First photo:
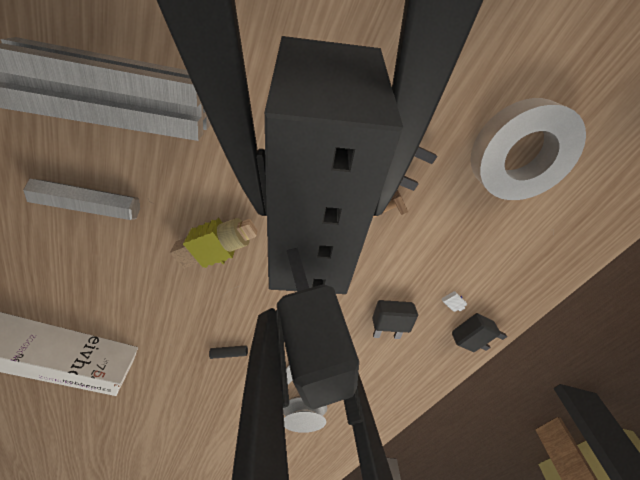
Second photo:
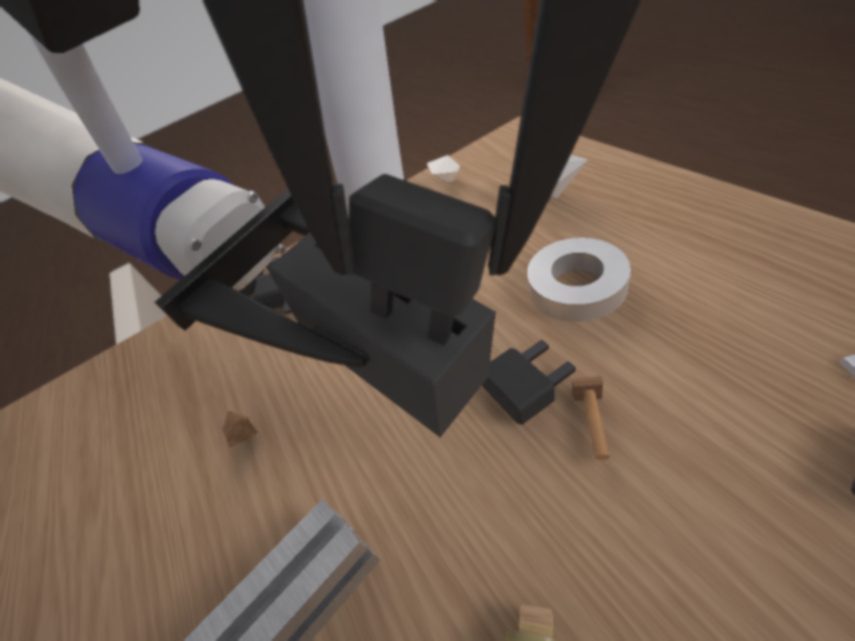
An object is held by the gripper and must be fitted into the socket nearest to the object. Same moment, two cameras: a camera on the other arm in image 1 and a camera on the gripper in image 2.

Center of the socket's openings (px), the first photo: [321, 269]
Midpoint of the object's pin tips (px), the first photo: [296, 269]
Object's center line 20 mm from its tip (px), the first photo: [309, 315]
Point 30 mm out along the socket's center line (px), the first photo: [320, 343]
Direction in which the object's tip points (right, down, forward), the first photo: [-0.27, -0.76, 0.59]
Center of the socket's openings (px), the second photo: [428, 309]
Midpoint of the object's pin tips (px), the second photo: [409, 326]
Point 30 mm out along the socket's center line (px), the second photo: [422, 250]
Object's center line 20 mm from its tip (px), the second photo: [414, 279]
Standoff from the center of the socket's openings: 1 mm
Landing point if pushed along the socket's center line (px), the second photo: [409, 328]
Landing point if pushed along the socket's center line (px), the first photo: [296, 266]
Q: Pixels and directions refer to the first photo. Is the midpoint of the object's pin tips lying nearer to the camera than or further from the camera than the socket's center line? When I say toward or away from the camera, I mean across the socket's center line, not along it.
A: Nearer
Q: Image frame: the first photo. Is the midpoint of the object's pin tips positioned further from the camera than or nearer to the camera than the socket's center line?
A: Nearer
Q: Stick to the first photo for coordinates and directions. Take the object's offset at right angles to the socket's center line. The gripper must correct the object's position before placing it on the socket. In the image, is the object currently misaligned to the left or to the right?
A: To the left
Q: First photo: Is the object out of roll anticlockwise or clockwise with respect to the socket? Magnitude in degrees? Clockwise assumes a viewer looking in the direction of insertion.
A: 11 degrees anticlockwise
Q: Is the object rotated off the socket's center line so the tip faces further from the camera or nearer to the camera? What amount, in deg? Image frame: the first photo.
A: 1 degree nearer
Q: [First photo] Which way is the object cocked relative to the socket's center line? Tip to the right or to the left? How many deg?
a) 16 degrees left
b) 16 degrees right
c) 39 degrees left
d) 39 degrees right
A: a
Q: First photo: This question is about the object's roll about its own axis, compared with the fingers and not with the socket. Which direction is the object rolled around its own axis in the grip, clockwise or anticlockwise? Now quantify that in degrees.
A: 28 degrees clockwise
